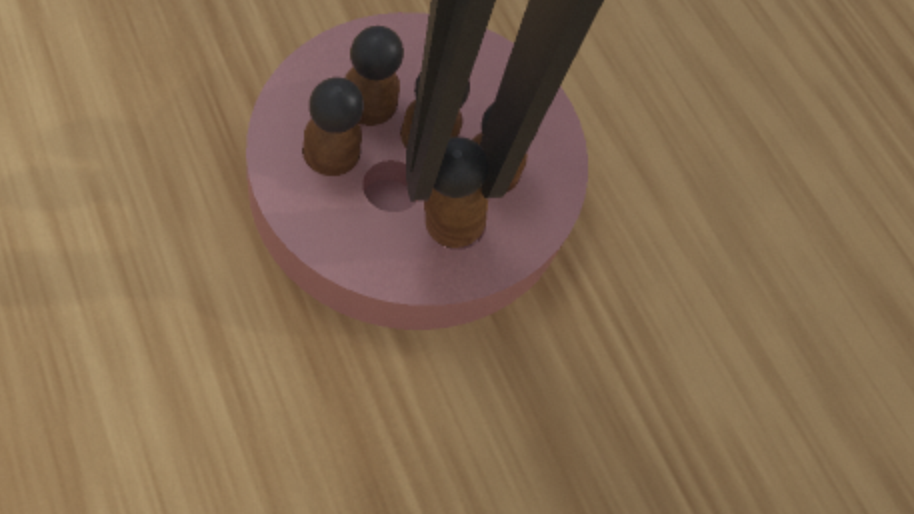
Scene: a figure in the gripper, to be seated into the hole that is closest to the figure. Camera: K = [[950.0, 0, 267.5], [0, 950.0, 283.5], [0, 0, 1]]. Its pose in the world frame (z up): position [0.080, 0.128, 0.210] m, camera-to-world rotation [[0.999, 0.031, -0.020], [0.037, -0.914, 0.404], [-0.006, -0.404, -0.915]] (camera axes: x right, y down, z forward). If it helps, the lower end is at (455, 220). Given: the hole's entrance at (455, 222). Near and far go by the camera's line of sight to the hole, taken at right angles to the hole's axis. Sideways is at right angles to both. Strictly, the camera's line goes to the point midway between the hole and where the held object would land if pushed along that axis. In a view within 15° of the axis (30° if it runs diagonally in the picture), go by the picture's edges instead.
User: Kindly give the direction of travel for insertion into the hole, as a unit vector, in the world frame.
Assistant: [0.00, 0.00, -1.00]
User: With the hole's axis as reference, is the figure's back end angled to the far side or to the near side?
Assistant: Near side
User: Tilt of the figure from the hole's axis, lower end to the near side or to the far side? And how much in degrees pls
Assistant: Far side, 8.5°
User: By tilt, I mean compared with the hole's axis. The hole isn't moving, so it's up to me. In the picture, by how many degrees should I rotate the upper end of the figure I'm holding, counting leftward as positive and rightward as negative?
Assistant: -6.9°
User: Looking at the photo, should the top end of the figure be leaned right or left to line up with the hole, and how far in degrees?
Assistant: Right, 6.9°
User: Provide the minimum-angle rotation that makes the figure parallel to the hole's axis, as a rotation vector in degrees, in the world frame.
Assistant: [-6, 9, 0]
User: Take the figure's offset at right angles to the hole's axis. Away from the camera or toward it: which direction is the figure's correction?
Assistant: Away from the camera.
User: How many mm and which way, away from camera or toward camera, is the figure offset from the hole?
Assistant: 1.9 mm toward the camera.
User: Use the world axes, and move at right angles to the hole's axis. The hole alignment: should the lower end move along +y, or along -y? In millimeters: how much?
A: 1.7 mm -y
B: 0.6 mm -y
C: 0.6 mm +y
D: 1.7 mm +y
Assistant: D
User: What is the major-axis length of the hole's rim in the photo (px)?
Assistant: 61 px
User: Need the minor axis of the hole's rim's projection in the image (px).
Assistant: 53 px
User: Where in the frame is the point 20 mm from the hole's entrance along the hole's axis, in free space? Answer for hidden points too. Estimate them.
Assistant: (472, 178)
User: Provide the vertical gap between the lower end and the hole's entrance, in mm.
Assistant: 4.1 mm
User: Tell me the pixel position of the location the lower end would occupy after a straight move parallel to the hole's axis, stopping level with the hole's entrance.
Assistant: (452, 228)
